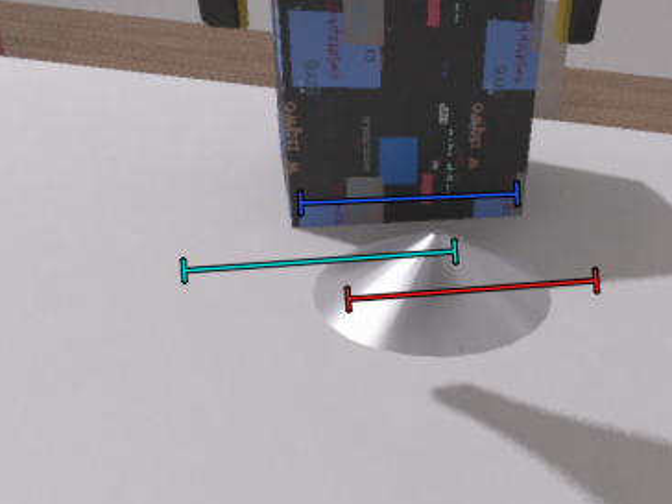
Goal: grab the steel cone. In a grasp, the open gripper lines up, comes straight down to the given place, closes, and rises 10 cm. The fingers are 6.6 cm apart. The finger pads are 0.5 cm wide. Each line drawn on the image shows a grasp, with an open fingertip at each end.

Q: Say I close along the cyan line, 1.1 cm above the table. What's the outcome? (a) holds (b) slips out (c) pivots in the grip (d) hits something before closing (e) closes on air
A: d
